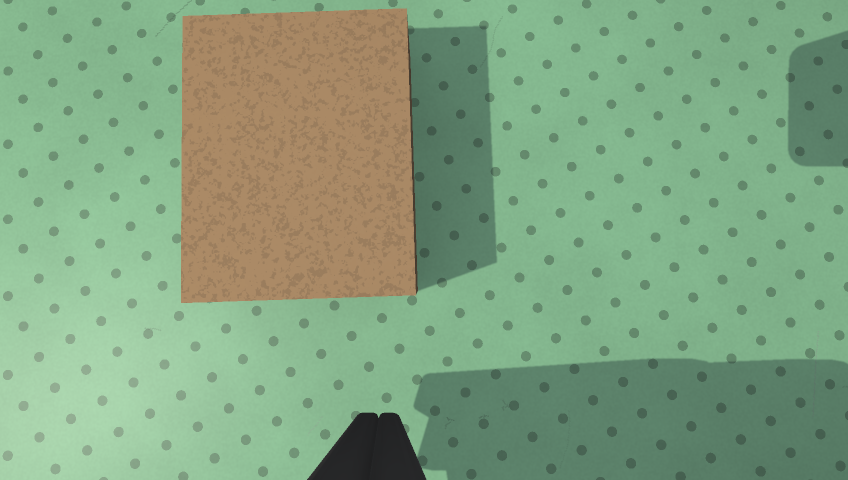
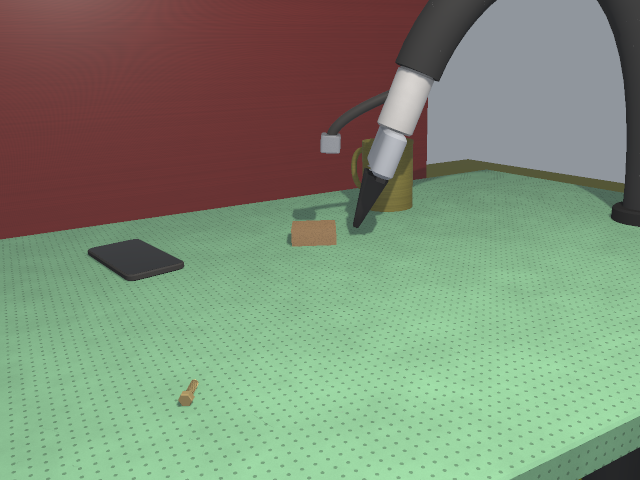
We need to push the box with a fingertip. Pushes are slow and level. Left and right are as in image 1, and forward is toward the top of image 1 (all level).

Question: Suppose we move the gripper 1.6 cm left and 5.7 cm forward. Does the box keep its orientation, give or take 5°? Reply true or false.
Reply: true

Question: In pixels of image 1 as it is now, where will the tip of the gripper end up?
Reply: (307, 167)

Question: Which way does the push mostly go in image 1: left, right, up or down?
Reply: up

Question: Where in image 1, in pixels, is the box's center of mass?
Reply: (310, 165)

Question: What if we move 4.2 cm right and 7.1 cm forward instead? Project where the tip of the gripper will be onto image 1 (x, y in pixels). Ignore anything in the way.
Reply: (564, 104)
